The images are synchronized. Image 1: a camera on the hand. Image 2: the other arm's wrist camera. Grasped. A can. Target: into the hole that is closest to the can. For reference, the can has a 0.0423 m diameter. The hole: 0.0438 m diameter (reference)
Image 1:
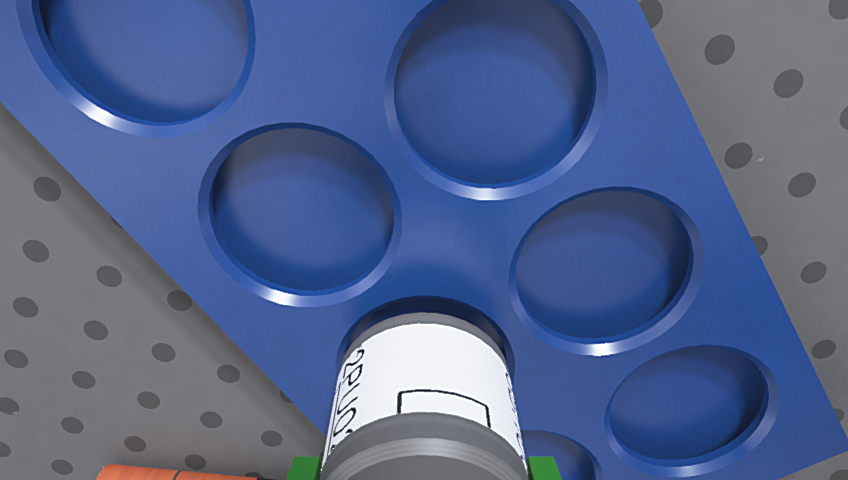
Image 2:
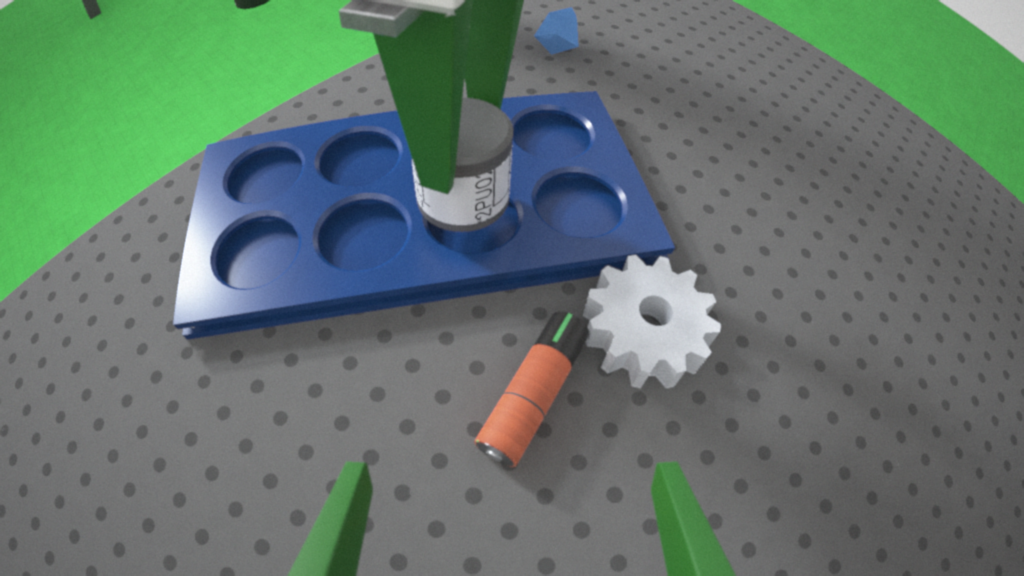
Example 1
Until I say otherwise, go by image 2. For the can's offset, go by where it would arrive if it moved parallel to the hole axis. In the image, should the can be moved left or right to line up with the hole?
Right
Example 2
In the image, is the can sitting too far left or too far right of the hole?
Left
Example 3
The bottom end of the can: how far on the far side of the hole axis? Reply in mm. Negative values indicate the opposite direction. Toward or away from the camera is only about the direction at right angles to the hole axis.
1.7
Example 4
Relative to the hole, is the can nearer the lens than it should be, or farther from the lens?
Farther
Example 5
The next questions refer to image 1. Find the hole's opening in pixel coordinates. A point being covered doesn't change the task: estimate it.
(425, 371)
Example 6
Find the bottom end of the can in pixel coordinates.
(423, 378)
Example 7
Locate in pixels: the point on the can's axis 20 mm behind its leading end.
(423, 436)
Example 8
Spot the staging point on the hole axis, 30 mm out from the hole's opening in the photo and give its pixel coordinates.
(425, 457)
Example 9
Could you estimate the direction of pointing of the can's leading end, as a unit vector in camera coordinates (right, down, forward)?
[0.00, -0.46, 0.89]
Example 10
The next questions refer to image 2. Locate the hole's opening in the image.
(472, 213)
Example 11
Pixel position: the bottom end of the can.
(463, 199)
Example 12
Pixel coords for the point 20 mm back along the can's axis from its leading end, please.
(462, 168)
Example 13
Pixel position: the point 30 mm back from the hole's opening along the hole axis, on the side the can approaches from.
(472, 168)
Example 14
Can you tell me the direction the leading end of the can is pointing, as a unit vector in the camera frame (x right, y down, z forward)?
[-0.05, 0.55, 0.83]
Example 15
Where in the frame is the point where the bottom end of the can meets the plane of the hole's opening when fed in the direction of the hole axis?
(463, 211)
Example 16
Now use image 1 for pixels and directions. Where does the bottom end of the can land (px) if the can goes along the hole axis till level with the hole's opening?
(423, 357)
